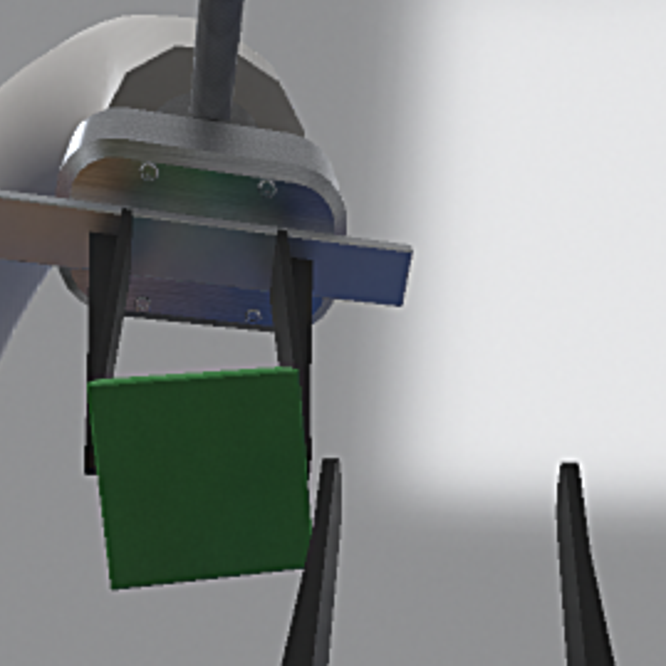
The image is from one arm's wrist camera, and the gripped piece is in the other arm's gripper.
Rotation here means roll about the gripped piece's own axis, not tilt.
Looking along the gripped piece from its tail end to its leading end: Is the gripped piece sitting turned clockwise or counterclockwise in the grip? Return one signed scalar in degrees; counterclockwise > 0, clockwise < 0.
-10

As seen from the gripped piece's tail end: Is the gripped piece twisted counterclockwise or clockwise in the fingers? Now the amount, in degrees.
10° clockwise
